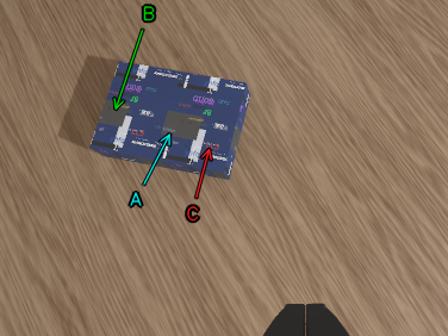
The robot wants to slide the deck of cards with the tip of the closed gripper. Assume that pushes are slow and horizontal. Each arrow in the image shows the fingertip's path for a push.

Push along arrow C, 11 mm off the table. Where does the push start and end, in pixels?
From (196, 197) to (209, 149)

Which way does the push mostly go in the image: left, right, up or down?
up

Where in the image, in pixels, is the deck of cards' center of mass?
(173, 120)

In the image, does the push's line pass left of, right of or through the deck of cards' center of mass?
Right of it

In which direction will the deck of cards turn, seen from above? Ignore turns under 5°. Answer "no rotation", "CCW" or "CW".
CCW
